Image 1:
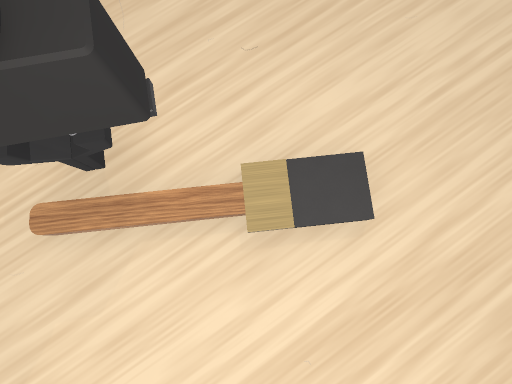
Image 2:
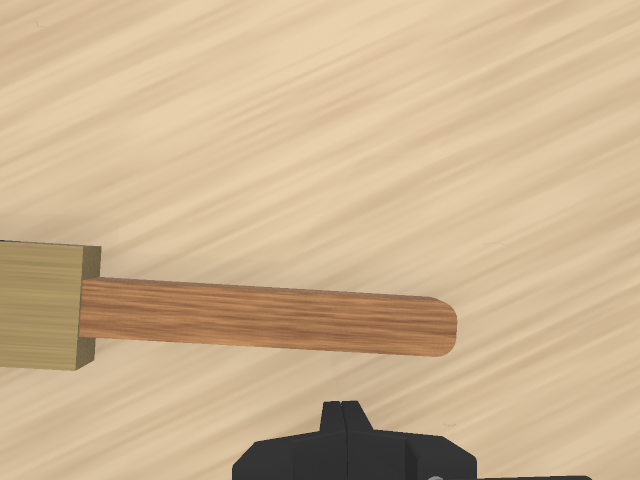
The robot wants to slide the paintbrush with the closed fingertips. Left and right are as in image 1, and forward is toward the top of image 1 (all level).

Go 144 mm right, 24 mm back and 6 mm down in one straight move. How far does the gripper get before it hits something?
About 61 mm
